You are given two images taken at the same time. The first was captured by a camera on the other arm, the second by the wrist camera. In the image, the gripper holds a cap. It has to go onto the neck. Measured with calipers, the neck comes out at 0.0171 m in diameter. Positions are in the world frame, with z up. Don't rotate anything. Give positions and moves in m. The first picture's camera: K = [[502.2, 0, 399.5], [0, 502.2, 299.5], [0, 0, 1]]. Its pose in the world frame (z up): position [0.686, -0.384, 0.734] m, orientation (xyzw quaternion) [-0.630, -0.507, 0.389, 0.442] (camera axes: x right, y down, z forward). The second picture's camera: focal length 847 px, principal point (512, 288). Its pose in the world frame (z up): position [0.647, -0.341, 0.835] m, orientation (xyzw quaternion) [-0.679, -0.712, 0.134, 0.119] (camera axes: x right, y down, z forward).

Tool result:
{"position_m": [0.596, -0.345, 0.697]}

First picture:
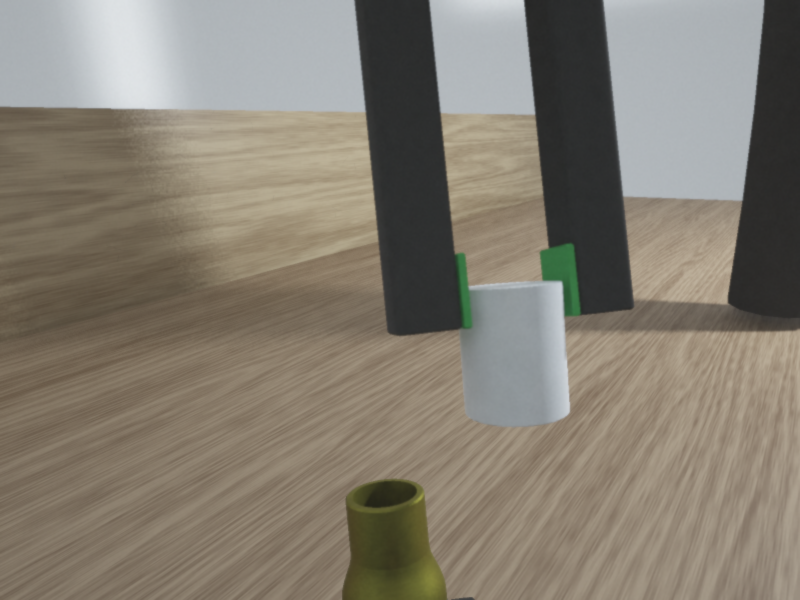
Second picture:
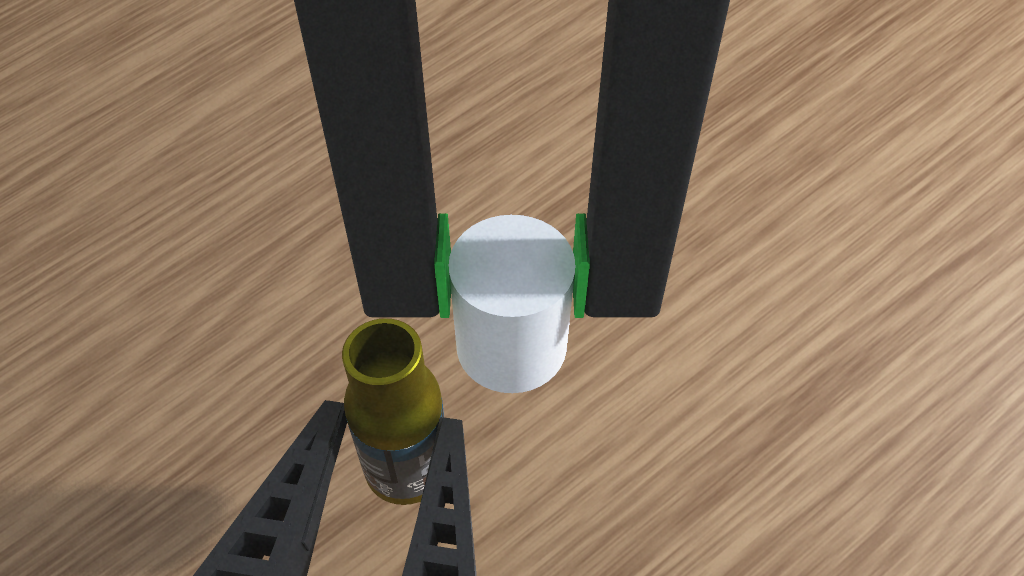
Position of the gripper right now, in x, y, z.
[0.596, -0.345, 0.697]
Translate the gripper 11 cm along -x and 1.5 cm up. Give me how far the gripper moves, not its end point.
[-0.110, 0.000, 0.015]
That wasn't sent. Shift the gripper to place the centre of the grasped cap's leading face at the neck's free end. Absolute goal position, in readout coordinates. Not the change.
[0.593, -0.373, 0.679]
